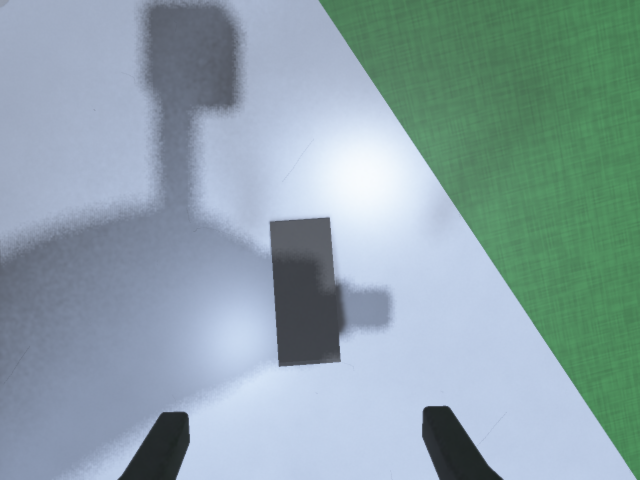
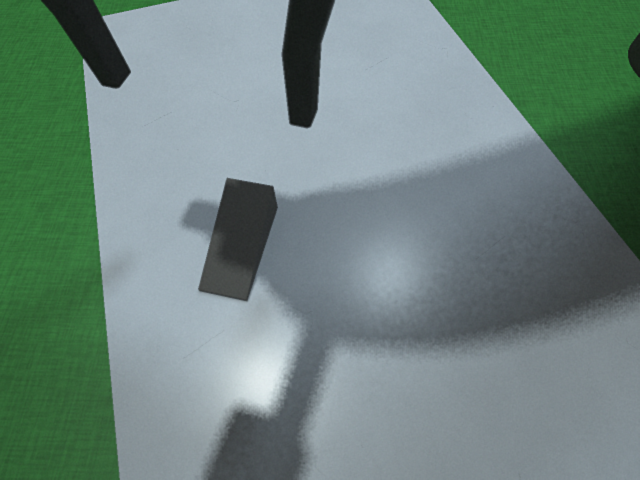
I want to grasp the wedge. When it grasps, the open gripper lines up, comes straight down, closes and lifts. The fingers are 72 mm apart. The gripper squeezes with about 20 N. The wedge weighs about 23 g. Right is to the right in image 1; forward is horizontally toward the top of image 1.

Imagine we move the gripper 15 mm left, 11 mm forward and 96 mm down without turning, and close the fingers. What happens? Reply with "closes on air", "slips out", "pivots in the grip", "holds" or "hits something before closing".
holds
